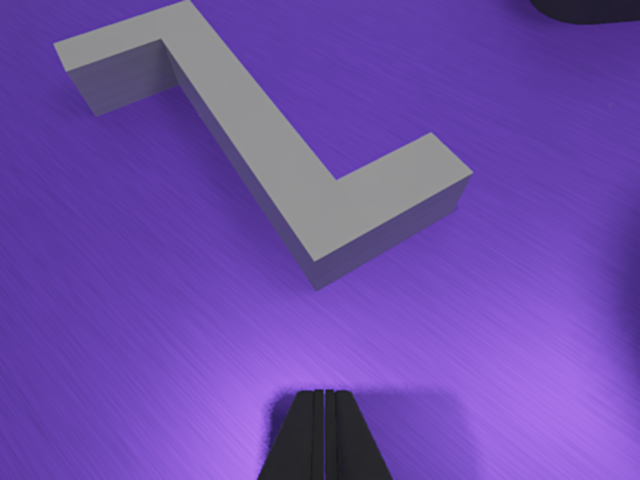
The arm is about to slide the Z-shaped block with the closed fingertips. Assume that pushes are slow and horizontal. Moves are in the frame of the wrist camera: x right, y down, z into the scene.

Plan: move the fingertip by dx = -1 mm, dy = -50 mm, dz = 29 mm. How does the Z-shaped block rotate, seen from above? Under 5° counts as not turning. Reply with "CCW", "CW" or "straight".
CCW
